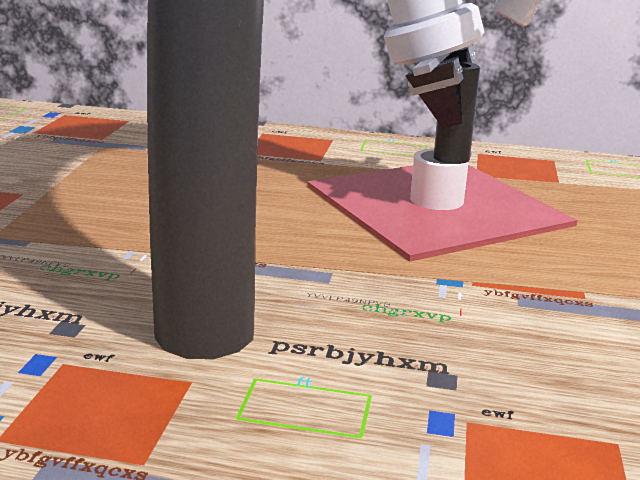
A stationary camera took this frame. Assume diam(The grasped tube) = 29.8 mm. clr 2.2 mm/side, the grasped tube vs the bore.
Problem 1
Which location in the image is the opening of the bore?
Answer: [441, 157]
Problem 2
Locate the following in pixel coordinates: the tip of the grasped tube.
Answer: [451, 157]
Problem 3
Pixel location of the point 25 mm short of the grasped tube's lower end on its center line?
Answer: [454, 128]
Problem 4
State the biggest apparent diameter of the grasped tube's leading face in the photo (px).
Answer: 37
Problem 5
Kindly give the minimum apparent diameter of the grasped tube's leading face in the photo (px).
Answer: 12
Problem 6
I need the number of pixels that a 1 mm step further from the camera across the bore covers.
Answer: 0.4
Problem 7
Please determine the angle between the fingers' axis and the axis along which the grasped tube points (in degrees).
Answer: 21
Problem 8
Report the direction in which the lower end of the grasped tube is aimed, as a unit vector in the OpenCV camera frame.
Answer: [-0.03, 0.91, 0.42]
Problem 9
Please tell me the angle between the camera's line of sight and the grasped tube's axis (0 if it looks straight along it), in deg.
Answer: 72
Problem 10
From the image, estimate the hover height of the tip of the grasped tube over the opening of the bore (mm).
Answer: 0.2
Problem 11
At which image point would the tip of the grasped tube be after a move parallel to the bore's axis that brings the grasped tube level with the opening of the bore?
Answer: [451, 158]
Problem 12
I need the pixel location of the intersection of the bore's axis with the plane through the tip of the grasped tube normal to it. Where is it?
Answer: [441, 156]
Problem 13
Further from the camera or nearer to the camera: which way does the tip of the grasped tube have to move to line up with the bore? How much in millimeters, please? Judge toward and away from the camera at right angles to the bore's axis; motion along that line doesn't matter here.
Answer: Hard to tell from this view: somewhere between 6.0 mm nearer and 5.0 mm further. I'd look again from closer, or from another side.
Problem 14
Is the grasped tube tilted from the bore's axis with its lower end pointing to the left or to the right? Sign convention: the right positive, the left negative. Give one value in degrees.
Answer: 0
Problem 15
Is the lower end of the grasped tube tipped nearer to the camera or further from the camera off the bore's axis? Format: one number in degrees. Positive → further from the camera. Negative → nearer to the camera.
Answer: 0
